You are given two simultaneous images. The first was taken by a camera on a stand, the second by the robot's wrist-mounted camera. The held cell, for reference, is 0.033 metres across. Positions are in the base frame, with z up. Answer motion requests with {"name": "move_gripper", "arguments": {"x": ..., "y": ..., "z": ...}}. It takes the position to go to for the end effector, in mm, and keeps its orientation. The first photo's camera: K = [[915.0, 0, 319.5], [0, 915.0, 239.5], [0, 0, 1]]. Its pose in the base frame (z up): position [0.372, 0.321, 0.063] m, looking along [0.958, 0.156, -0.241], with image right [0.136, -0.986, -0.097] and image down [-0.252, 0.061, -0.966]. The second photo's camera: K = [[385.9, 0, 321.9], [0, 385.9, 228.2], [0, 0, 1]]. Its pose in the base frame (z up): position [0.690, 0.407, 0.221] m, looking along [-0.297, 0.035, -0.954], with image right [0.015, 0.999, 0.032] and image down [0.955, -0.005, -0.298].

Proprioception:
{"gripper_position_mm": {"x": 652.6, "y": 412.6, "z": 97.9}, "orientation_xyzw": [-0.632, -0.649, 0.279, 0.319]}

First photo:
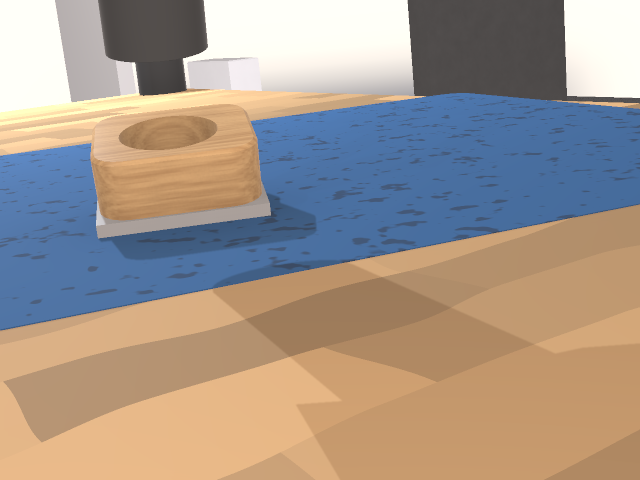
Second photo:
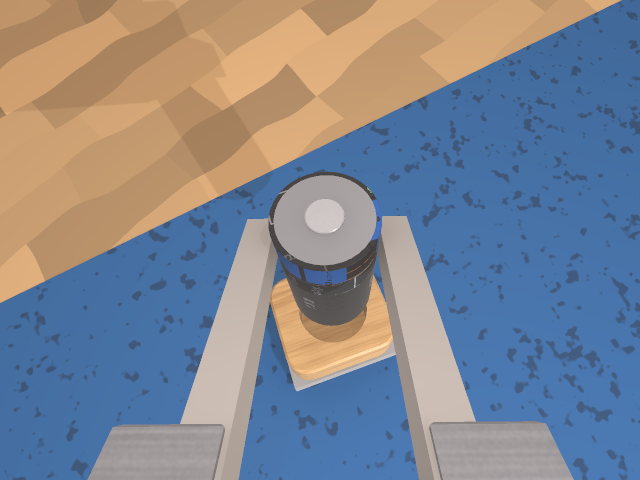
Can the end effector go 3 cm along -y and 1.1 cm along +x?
{"name": "move_gripper", "arguments": {"x": 663.6, "y": 382.6, "z": 97.9}}

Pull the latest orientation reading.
[-0.632, -0.649, 0.279, 0.319]
